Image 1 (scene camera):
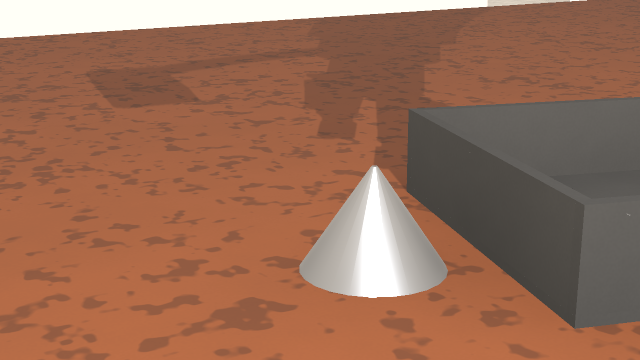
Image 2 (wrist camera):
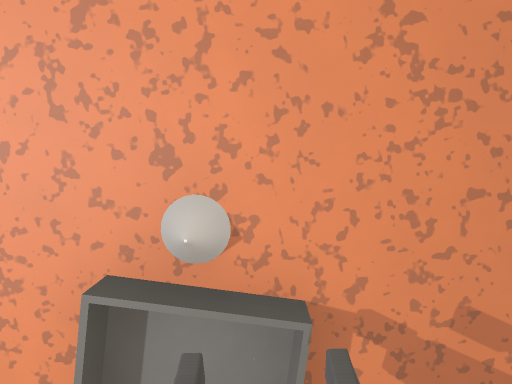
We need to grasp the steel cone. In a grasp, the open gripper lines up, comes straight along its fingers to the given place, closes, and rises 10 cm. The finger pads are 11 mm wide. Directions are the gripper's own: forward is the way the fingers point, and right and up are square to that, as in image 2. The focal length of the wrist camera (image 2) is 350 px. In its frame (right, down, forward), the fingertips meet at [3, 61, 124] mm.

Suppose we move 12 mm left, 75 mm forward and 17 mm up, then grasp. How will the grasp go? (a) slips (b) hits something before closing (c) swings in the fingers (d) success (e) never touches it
b

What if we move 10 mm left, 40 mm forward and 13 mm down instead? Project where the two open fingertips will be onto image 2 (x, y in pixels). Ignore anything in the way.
[197, 319] and [287, 316]
